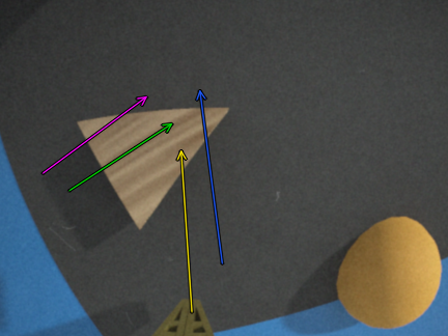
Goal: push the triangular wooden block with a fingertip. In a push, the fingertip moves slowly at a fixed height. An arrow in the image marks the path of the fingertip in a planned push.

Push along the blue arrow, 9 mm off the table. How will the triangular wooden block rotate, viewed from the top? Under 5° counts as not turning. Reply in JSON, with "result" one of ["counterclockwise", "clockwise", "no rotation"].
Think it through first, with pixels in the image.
The push goes from (222, 263) to (200, 91).
In the image, it goes mostly up.
The center of mass is at (153, 149).
The push's line passes right of the center of mass.
Pushing up, right of the center of mass, turns it counterclockwise.
Answer: {"result": "counterclockwise"}
